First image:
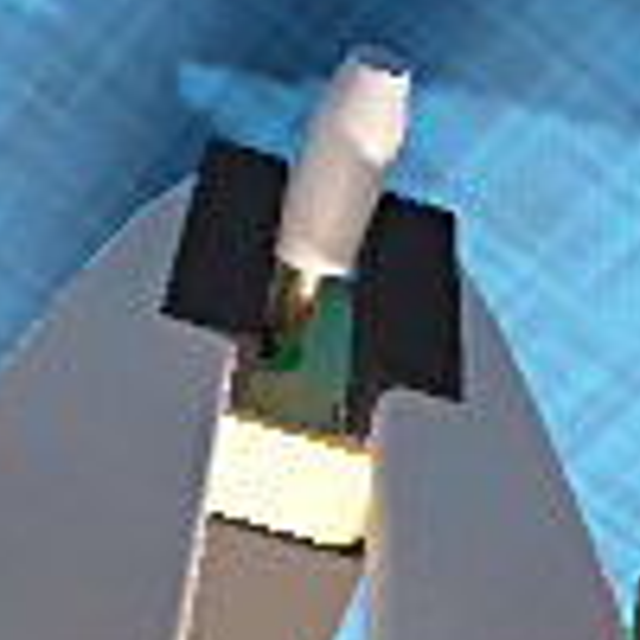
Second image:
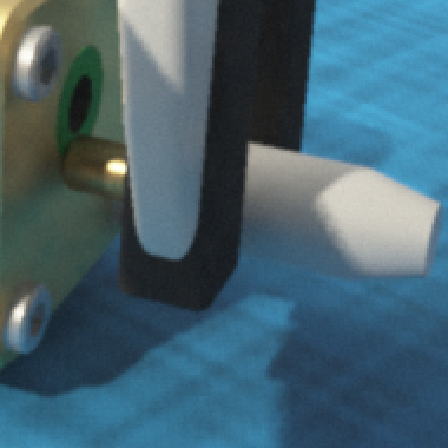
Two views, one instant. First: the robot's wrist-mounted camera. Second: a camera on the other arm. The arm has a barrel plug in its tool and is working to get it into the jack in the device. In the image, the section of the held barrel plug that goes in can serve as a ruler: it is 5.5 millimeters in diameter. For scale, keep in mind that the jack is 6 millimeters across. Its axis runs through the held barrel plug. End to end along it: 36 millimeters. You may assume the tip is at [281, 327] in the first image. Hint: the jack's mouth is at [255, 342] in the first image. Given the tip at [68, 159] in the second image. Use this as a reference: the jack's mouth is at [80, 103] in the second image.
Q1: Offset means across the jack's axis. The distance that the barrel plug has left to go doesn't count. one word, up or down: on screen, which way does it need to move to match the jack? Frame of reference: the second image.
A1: up
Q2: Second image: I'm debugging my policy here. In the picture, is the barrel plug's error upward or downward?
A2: Downward
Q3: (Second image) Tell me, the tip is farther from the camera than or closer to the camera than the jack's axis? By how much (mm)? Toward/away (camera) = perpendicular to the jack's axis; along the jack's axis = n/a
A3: 0 mm
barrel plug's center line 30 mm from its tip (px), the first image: [362, 107]
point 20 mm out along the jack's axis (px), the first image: [307, 196]
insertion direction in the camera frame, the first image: [-0.33, 0.87, 0.36]
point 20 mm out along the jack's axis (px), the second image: [276, 146]
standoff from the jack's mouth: 0 mm
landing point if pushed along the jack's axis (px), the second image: [66, 159]
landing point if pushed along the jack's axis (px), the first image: [281, 328]
